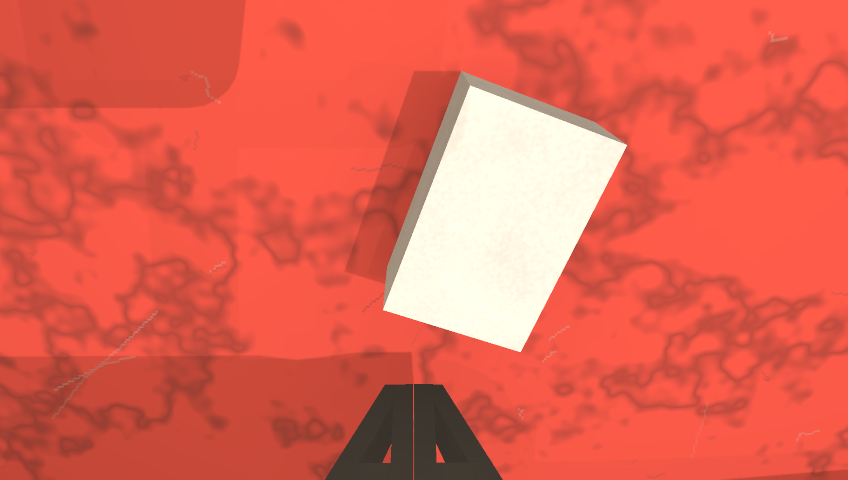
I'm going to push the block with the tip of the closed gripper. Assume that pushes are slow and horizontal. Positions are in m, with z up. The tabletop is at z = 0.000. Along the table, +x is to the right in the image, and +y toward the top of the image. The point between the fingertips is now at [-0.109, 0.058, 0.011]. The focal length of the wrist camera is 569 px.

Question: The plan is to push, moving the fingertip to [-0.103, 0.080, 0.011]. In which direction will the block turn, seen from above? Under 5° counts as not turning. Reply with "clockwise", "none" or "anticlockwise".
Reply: none

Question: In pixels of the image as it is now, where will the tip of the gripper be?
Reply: [450, 294]

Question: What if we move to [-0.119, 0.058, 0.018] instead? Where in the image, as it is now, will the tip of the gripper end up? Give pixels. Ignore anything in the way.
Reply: [357, 428]

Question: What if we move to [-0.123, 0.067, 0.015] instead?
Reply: [334, 373]
